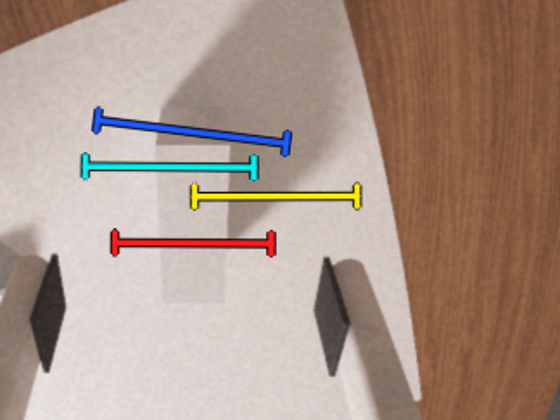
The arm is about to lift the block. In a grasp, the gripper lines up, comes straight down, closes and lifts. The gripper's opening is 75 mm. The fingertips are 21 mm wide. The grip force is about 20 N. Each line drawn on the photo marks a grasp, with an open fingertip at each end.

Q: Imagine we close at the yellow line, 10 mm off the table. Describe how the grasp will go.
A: A finger hits the block on the way in.
